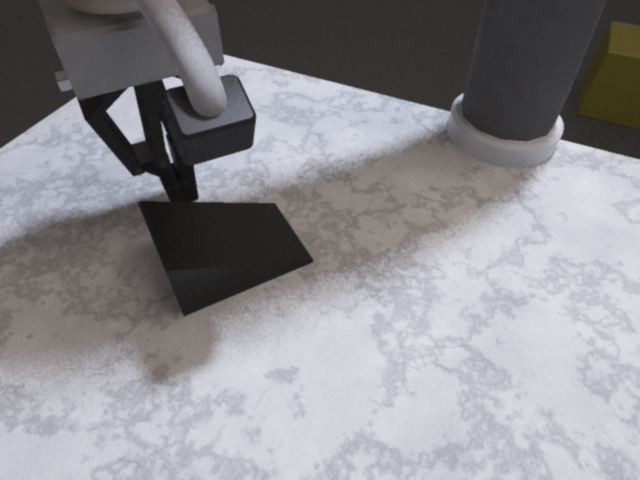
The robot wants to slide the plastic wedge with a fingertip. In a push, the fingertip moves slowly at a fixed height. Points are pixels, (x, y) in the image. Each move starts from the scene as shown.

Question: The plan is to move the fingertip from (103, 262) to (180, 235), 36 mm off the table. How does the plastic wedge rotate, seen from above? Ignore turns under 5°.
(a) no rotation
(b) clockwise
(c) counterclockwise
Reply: a

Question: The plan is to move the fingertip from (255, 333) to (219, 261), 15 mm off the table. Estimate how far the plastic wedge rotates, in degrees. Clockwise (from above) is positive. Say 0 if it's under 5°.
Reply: 0

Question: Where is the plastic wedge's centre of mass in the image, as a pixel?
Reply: (212, 248)

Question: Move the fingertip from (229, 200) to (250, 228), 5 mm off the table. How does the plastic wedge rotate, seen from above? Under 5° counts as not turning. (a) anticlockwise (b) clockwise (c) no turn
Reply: b

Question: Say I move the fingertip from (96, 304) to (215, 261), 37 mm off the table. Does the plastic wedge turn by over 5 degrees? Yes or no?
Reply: Yes

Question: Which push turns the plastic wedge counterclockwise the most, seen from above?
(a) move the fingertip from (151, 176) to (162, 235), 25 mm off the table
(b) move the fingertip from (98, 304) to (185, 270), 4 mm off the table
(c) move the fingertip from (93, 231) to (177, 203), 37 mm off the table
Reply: (a)

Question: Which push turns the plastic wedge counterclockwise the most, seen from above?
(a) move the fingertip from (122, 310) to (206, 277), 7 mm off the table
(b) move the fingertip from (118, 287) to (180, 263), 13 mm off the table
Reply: (a)

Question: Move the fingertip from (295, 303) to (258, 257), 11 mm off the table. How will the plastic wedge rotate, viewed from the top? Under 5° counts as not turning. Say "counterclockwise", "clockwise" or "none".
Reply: counterclockwise

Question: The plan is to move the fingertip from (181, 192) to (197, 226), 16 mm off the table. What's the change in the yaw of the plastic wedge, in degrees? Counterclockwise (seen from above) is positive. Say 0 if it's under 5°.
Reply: 0

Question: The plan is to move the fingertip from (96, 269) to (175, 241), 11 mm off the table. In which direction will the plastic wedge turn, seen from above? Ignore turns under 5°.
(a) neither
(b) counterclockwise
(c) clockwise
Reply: c
